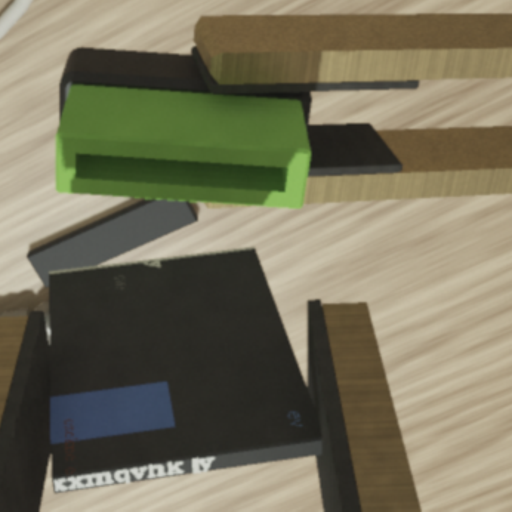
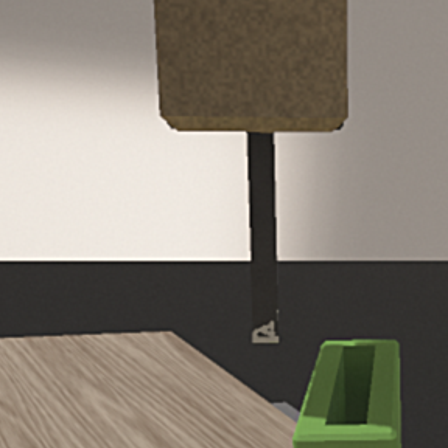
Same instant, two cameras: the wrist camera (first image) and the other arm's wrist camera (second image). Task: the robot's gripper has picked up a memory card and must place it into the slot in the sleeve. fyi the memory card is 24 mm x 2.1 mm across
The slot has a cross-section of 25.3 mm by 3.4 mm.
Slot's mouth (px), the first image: [181, 173]
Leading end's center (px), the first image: [153, 265]
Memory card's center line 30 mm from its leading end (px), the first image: [188, 450]
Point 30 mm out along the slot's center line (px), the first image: [172, 335]
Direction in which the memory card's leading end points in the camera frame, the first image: [-0.14, -0.45, 0.88]
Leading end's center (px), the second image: [266, 293]
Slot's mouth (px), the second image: [353, 380]
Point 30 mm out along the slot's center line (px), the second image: [343, 46]
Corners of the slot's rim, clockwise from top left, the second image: [343, 345], [375, 345], [366, 425], [324, 425]
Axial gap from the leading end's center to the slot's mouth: 7.9 mm
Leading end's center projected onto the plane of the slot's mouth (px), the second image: [270, 373]
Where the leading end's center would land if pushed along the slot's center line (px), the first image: [156, 228]
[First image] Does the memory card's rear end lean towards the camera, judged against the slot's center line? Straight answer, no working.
Yes
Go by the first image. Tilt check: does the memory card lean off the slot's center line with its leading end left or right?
Left
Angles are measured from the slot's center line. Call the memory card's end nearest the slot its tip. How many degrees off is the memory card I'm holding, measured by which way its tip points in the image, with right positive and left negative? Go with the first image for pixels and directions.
-9°
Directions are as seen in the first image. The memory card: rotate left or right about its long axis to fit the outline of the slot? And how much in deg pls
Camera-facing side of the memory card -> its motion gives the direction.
Right, 7°
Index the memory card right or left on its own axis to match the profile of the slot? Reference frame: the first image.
Right
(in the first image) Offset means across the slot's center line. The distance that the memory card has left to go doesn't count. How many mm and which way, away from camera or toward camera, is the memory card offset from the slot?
8.1 mm away from the camera.
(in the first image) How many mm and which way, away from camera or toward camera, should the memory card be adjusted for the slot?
8.1 mm toward the camera.
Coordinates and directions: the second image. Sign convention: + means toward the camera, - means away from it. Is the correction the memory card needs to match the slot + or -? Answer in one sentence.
The correction is +.
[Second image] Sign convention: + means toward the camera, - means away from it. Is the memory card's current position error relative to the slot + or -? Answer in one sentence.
The error is -.
